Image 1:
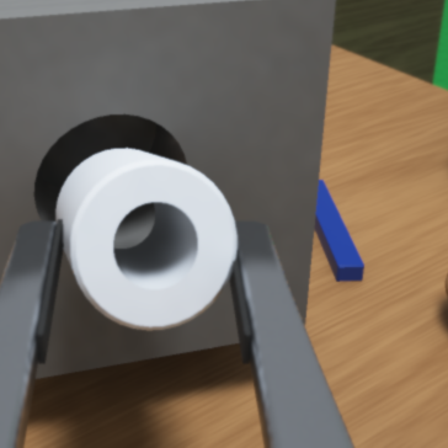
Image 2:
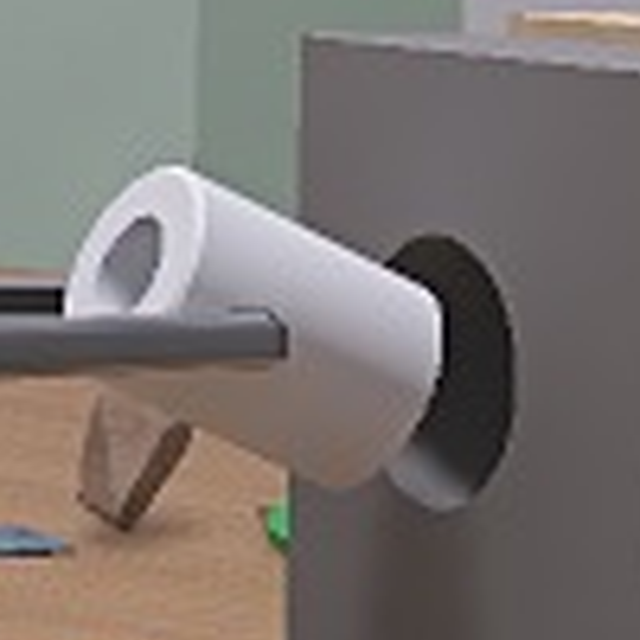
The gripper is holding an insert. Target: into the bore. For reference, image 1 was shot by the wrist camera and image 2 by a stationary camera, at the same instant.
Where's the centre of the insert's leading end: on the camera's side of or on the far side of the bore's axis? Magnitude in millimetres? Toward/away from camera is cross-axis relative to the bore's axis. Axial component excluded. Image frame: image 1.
1.1 mm to the far side

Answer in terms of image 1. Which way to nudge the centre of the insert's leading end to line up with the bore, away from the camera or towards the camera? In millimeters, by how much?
1.1 mm towards

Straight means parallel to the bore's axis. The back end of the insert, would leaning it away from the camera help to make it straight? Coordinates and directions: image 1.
Yes
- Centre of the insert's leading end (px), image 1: [122, 214]
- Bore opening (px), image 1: [112, 185]
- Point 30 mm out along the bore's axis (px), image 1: [153, 283]
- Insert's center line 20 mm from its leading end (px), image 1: [141, 232]
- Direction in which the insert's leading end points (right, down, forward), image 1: [-0.17, 0.04, 0.98]
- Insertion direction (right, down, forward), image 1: [-0.24, -0.37, 0.90]
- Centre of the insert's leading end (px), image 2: [370, 385]
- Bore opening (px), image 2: [435, 371]
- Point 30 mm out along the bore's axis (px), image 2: [194, 383]
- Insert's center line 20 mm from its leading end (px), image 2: [220, 313]
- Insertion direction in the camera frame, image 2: [0.81, -0.03, 0.59]
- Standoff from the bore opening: 8.2 mm
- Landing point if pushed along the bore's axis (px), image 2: [435, 382]
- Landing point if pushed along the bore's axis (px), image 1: [112, 191]

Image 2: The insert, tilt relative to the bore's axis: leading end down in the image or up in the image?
Down

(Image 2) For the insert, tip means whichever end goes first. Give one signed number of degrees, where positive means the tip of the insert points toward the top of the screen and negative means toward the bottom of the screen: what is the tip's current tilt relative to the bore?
-24
